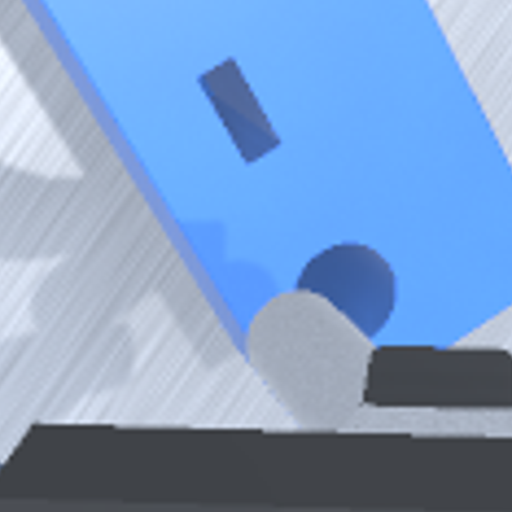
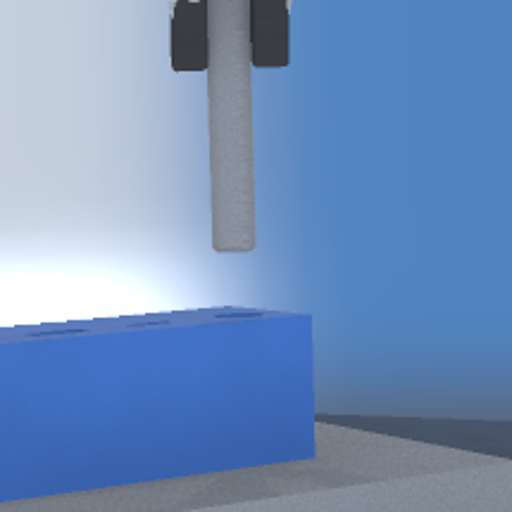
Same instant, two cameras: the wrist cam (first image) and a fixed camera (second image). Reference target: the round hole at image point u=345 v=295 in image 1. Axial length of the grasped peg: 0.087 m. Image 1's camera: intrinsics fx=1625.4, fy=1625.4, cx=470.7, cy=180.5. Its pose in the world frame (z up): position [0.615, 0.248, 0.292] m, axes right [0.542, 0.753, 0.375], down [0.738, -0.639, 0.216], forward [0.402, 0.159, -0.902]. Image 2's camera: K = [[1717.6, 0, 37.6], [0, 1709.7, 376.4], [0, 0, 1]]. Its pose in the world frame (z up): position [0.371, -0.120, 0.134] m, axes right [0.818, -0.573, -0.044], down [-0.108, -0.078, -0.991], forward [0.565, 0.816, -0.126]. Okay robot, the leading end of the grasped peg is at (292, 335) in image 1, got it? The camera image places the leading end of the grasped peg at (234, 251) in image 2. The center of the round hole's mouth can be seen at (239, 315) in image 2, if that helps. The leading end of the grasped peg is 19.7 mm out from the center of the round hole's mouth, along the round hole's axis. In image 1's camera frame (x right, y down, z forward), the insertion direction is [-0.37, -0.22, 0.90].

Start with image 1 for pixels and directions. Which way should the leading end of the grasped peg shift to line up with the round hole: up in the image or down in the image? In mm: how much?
2.1 mm down
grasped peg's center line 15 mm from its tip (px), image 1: (327, 374)
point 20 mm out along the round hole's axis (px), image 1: (393, 339)
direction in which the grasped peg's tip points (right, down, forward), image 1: [-0.37, -0.22, 0.90]
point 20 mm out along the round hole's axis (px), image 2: (237, 247)
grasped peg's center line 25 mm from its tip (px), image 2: (231, 164)
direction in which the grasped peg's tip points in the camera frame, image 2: [0.04, 0.99, 0.13]
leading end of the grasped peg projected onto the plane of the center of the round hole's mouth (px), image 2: (236, 319)
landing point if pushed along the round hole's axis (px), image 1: (252, 291)
